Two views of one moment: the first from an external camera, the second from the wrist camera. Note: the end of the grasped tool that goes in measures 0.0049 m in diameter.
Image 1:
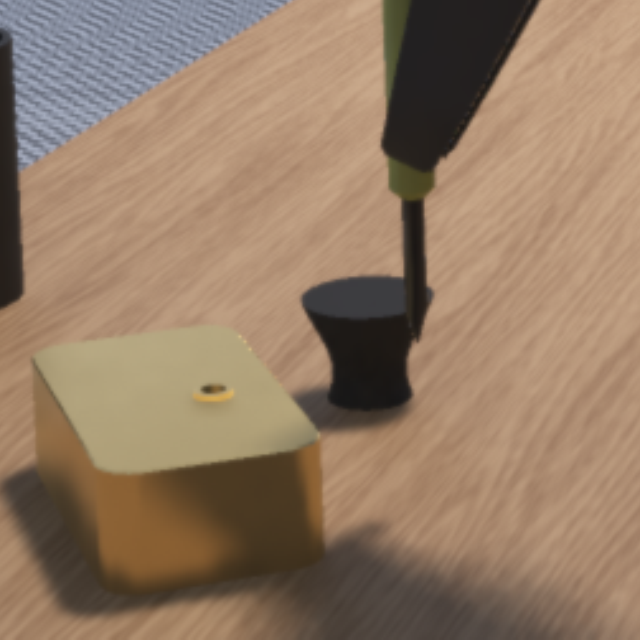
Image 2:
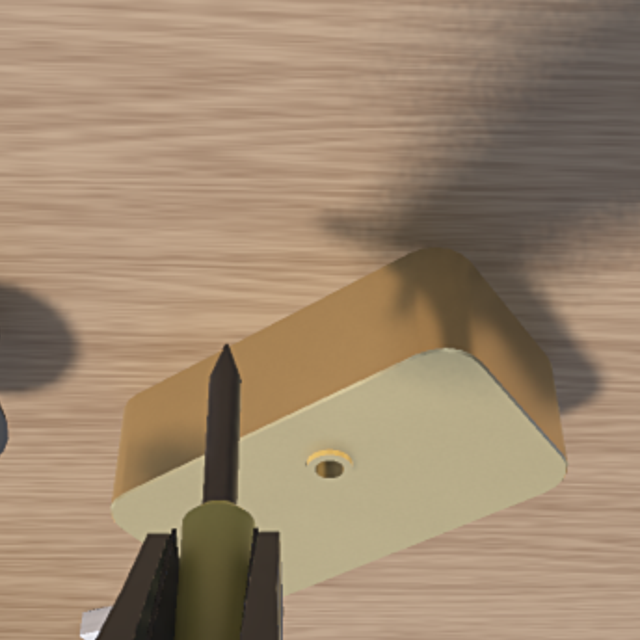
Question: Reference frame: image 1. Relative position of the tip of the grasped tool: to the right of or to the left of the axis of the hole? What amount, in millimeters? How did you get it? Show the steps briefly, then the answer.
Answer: Tip at [417, 341], hole at [213, 389]
Gap along the axis ≈ 7.8 mm
Pushed straight in, it lands at [418, 376]
Its miss has a component of 205.9 px right
Scale that way ≈ 4.68 px/mm
Offset = 205.9 / 4.68 = 44.0 mm
Answer: Right, 44.0 mm

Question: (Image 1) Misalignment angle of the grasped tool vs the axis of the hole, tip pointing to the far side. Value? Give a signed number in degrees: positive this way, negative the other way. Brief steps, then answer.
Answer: Tip at [417, 341]
50 mm back along its center line: [409, 116]
If it were straight, that would be at [410, 115]
The difference has a component of 1.0 px to the near side
At about 1.24 px/mm, that's 1.0 / 1.24 = 0.8 mm
Its rear end leans asin(0.8 / 50) = 1° that way, so its tip points to the far side
Answer: 1

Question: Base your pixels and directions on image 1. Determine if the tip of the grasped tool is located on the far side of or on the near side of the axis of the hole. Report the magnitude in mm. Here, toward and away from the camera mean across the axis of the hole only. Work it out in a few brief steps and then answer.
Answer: Image 1: tip at [417, 341], hole at [213, 389]
Image 2: tip at [226, 345], hole at [329, 469]
Let g be the gap along the axis, d the offset away from image 1's camera, and s the offset to the right in image 1
s ≈ 44.0 mm
In image 1 it looks 7.2 mm out along the axis: 0.94 g + 0.34 d - 0.01 s = 7.2
In image 2 it looks -15.8 mm across the axis (right is positive): -0.94 d - 0.34 s = -15.8
Solving: g = 7.8 mm, d = 0.9 mm
Answer: Far side, 0.9 mm
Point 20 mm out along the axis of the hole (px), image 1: [209, 298]
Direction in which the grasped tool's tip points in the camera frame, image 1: [0.03, 0.99, 0.15]
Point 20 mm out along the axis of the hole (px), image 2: [330, 558]
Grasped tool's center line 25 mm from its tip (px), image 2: [221, 470]
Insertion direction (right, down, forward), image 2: [-0.03, -0.77, 0.63]
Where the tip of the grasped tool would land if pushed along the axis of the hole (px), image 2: [229, 310]

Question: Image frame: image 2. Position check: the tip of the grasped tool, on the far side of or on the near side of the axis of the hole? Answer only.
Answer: Near side

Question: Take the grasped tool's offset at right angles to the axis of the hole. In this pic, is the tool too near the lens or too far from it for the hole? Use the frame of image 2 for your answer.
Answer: Too near
